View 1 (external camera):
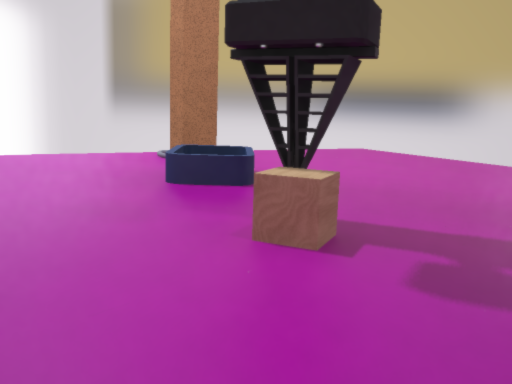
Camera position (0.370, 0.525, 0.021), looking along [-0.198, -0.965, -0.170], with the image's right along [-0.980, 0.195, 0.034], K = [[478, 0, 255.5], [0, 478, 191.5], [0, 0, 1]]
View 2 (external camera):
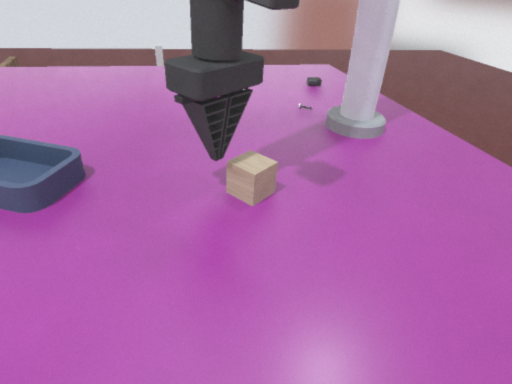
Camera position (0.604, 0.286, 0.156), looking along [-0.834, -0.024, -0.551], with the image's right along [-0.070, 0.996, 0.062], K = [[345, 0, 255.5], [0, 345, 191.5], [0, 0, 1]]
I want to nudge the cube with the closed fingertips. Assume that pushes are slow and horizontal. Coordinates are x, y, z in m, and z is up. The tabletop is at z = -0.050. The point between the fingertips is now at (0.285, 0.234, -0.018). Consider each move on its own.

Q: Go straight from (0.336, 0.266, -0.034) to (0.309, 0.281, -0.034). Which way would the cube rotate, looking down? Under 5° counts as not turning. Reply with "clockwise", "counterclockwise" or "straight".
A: counterclockwise

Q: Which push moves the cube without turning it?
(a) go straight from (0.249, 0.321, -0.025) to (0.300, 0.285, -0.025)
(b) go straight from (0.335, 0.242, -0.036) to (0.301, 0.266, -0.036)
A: (b)

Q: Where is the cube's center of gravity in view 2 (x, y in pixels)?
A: (251, 177)

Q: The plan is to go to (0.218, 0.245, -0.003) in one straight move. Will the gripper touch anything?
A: No.

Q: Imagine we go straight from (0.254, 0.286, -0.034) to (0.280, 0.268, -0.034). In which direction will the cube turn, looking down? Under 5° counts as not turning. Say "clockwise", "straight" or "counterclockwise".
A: counterclockwise

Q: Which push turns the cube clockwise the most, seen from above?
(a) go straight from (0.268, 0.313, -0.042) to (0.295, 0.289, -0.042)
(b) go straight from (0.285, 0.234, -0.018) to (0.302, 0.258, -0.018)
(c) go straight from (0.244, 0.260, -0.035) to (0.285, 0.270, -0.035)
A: (a)

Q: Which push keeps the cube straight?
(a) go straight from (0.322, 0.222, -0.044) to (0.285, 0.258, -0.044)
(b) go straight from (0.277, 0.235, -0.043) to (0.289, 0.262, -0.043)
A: (b)

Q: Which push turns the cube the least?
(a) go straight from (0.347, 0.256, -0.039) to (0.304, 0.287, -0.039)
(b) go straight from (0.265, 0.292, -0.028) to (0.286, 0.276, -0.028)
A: (b)

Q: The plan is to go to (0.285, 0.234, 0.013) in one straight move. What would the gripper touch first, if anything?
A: Nothing

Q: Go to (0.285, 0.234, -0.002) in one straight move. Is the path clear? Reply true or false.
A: true
